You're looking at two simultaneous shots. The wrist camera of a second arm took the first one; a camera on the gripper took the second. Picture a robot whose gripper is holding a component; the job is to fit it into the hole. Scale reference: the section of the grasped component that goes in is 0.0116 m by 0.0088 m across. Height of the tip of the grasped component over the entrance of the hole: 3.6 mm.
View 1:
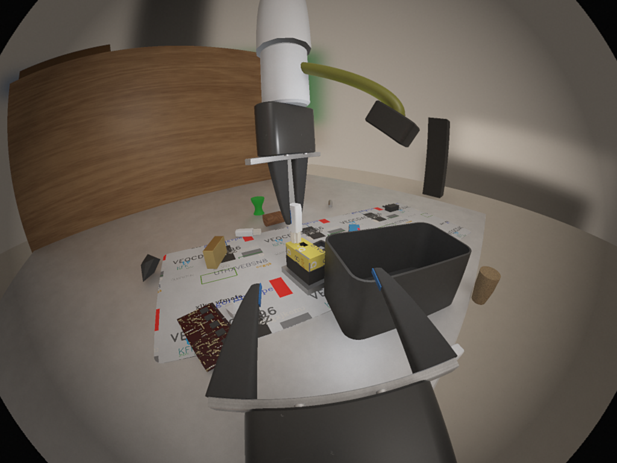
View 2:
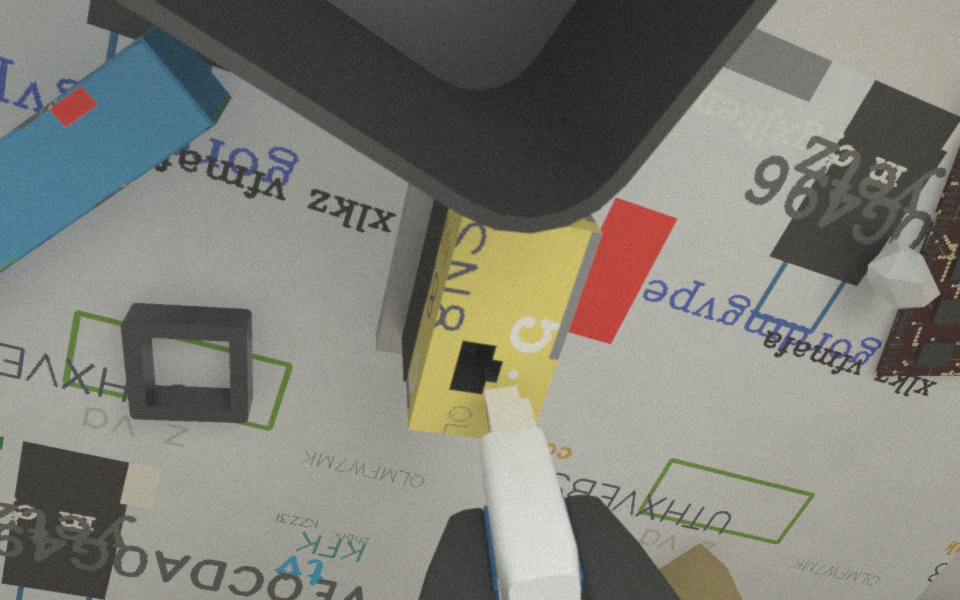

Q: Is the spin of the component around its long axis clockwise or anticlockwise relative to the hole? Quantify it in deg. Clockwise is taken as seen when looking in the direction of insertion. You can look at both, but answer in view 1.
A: 19 degrees anticlockwise
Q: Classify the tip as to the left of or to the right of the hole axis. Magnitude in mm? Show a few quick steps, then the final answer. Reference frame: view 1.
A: Tip at [295, 241], hole at [303, 244]
Gap along the axis ≈ 3.6 mm
Pushed straight in, it lands at [295, 243]
Its miss has a component of 7.8 px to the left
Scale that way ≈ 0.78 px/mm
Offset = 7.8 / 0.78 = 10.0 mm
Answer: 10.0 mm left
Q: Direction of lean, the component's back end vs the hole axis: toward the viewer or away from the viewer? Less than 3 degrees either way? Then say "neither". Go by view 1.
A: neither
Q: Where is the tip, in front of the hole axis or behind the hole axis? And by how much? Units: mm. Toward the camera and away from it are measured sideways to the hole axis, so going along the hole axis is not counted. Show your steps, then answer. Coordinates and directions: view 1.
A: View 1: tip at [295, 241], hole at [303, 244]
View 2: tip at [502, 410], hole at [472, 368]
Let g be the gap along the axis, d the offset away from view 1's camera, and s the offset to the right in view 1
s ≈ -10.0 mm
In view 1 it looks 3.8 mm out along the axis: 0.88 g + 0.47 d + 0.01 s = 3.8
In view 2 it looks 4.5 mm across the axis (right is positive): -0.82 d - 0.57 s = 4.5
Solving: g = 3.7 mm, d = 1.5 mm
Answer: 1.5 mm behind
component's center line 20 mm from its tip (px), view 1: [295, 227]
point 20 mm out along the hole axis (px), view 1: [303, 229]
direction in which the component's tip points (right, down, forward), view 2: [-0.11, -0.49, 0.86]
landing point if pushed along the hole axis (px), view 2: [500, 399]
